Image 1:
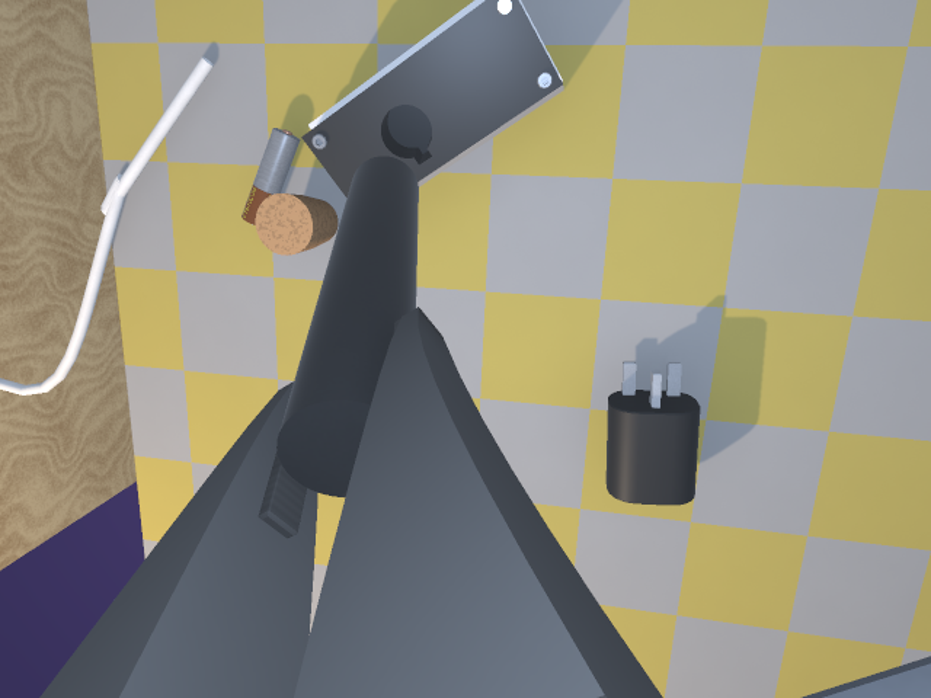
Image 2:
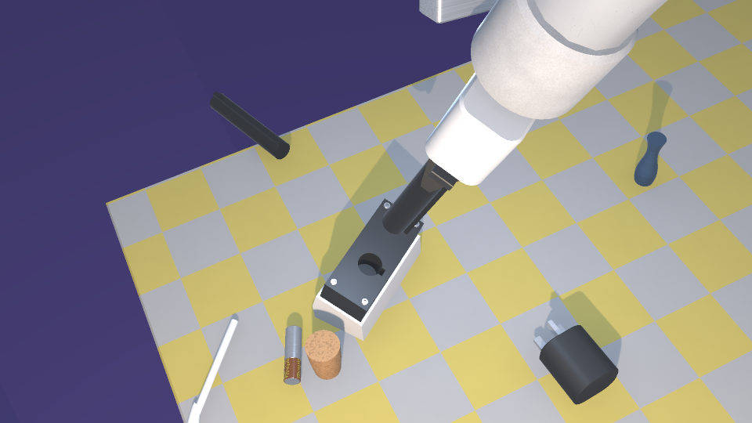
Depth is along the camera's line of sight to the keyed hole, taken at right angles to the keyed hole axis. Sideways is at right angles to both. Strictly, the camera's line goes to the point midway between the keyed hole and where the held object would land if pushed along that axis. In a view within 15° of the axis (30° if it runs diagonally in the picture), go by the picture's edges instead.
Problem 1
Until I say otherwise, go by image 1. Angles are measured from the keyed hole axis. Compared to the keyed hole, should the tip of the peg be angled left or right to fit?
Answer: Right.
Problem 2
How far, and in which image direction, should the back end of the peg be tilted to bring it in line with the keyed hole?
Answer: 4° to the left
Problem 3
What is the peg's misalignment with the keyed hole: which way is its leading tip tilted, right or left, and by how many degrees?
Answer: Left, 4 degrees
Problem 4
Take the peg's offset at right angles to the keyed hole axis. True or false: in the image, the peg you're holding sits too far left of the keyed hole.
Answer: False
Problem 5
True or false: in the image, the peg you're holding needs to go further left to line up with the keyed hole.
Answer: True
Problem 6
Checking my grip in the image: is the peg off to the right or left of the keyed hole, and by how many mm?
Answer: Right, 1.4 mm
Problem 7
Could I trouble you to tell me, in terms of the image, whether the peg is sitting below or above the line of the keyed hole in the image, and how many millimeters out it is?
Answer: Below, 2.6 mm
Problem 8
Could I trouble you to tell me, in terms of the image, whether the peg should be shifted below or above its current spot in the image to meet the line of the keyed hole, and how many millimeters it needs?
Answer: Above, 2.6 mm
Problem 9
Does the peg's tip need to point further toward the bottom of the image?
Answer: Yes
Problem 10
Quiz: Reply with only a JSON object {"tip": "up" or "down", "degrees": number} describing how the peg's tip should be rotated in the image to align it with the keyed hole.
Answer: {"tip": "down", "degrees": 6}
